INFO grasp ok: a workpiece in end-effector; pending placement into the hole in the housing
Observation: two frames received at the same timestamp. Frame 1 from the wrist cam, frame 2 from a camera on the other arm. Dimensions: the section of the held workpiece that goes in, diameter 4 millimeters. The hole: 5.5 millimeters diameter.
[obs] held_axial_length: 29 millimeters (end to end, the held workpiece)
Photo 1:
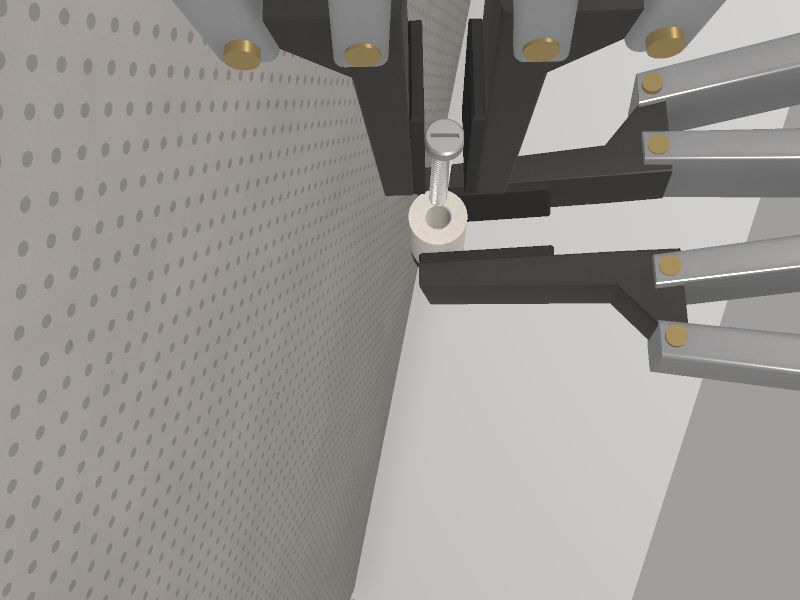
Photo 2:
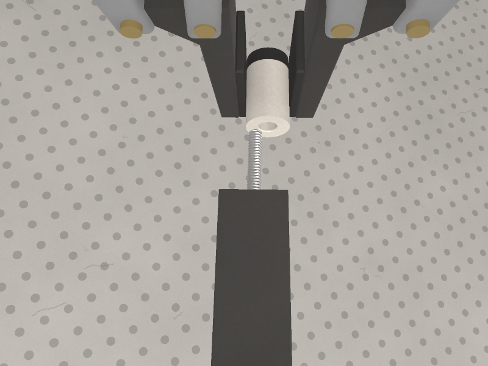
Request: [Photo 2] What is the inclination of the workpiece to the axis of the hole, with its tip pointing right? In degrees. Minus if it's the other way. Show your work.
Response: Tip at (255, 132)
10 mm back along its center line: (254, 162)
If it were straight, that would be at (255, 163)
The difference has a component of 0.7 px left
At about 3.46 px/mm, that's 0.7 / 3.46 = 0.2 mm
Its back end leans asin(0.2 / 10) = 1° that way, so its tip points right
Final answer: 1
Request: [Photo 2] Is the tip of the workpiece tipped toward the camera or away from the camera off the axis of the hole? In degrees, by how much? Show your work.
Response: Tip at (255, 132)
10 mm back along its center line: (254, 162)
If it were straight, that would be at (255, 163)
The difference has a component of 0.6 px toward the camera
At about 1.45 px/mm, that's 0.6 / 1.45 = 0.4 mm
Its back end leans asin(0.4 / 10) = 2° that way, so its tip points away from the camera
Final answer: Away, 2°
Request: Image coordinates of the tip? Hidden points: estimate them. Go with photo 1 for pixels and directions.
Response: (437, 198)
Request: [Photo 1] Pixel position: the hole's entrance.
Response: (437, 216)
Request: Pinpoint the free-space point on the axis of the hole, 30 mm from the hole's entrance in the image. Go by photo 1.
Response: (438, 159)
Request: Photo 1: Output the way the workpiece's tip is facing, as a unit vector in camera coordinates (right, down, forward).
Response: [0.00, 0.27, 0.96]
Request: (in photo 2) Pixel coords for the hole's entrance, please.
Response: (267, 127)
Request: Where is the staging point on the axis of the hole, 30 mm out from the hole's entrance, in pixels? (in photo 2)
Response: (267, 223)
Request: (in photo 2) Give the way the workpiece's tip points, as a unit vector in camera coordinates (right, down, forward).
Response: [0.04, -0.91, 0.42]
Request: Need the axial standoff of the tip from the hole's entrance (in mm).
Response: 1.8 mm
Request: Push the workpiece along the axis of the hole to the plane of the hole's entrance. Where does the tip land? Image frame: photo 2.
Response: (255, 127)
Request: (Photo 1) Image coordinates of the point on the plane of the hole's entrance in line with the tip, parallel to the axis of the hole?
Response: (437, 201)
